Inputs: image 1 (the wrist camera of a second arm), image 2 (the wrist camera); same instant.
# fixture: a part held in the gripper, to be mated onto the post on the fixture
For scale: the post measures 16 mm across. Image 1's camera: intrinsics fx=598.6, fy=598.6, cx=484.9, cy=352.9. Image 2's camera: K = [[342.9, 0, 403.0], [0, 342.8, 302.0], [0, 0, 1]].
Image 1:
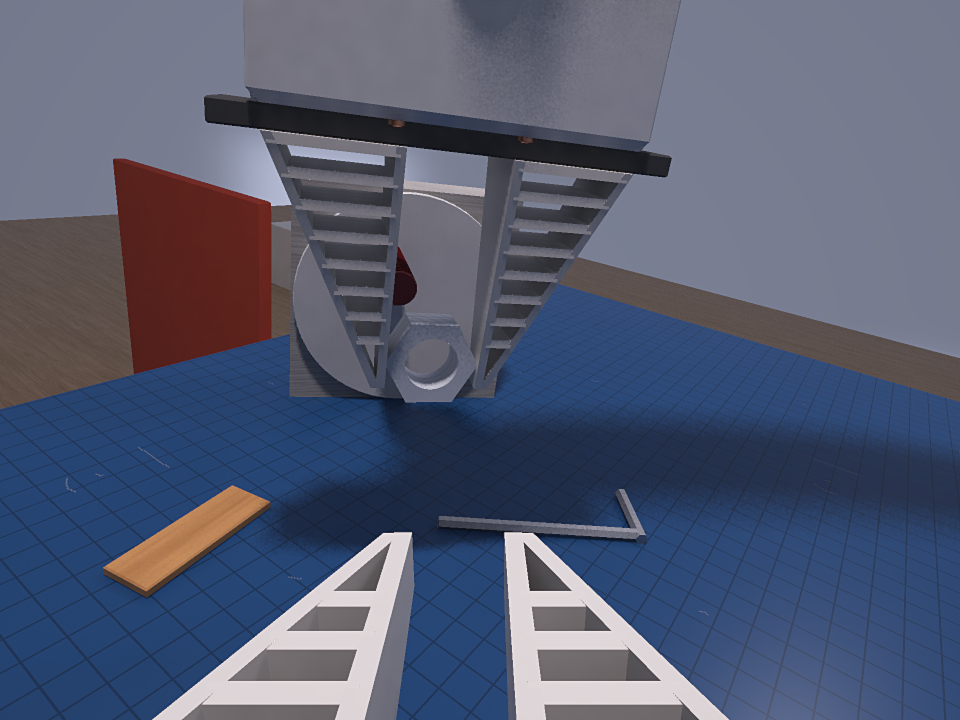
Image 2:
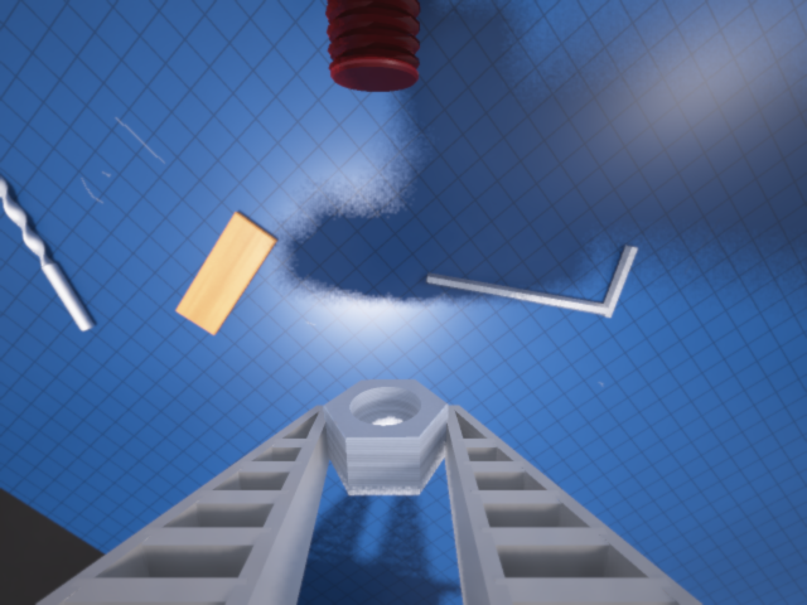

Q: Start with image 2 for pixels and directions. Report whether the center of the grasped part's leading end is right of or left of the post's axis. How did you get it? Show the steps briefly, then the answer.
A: Leading end at (385,404), post at (375,80)
Gap along the axis ≈ 66.3 mm
Pushed straight on, it lands at (379,81)
Its miss has a component of 4.8 px right
Scale that way ≈ 5.7 px/mm
Offset = 4.8 / 5.7 = 0.8 mm
Final answer: right

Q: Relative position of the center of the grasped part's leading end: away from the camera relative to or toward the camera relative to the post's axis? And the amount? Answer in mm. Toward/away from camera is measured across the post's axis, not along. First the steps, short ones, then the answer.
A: Image 2: leading end at (385,404), post at (375,80)
Image 1: leading end at (424,350), post at (399,289)
Let g be the gap along the axis, d the offset away from image 2's camera, and s the offset to the right in image 2
s ≈ 0.8 mm
In image 2 it looks 64.1 mm out along the axis: 0.97 g + 0.26 d = 64.1
In image 1 it looks 21.7 mm out along the axis: 0.32 g + 0.84 d + 0.45 s = 21.7
Solving: g = 66.0 mm, d = 0.3 mm
Final answer: 0.3 mm away

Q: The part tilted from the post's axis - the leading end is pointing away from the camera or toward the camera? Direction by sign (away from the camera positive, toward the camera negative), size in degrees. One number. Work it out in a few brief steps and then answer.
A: If it were straight, the part would be seen about 124° from end-on
It's seen about 121° from end-on
Its rear end leans 124 - 121 = 3° toward the camera, so its leading end points away from the camera
Final answer: +3

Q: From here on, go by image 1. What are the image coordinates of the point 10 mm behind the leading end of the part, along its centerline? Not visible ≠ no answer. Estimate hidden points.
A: (430,360)

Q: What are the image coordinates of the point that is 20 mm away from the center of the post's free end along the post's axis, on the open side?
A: (405,303)

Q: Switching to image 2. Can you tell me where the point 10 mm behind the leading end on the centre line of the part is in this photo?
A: (386,440)

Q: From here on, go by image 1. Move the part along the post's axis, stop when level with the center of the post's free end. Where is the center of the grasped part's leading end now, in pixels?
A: (401,290)
